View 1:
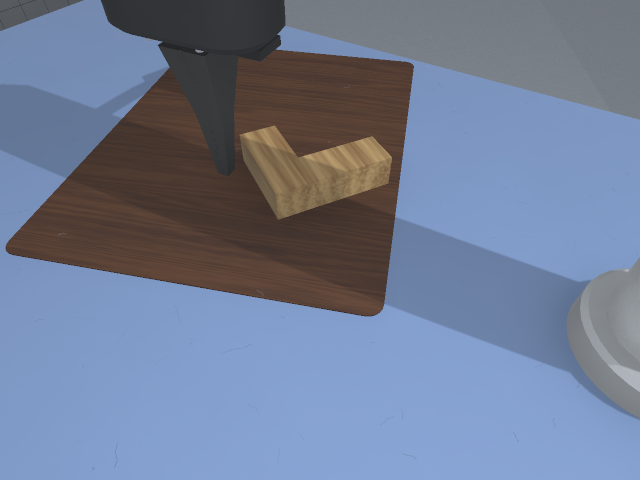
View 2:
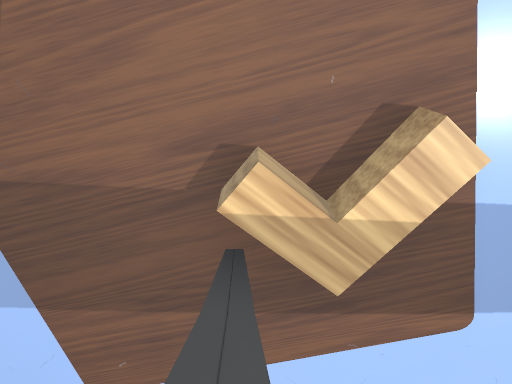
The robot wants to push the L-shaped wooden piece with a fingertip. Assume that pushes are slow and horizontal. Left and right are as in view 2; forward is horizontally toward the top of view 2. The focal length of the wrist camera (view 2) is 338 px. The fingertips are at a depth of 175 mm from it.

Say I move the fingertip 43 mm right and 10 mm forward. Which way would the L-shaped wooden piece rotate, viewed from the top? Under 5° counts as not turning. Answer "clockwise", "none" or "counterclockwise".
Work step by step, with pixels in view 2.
The push goes from (234, 255) to (319, 238).
In view 2, it goes mostly right.
The center of mass is at (343, 204).
The push's line passes below the center of mass.
Pushing right, below the center of mass, turns it counterclockwise.
Answer: counterclockwise

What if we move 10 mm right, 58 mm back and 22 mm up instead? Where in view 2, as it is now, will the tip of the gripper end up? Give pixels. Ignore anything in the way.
(254, 373)
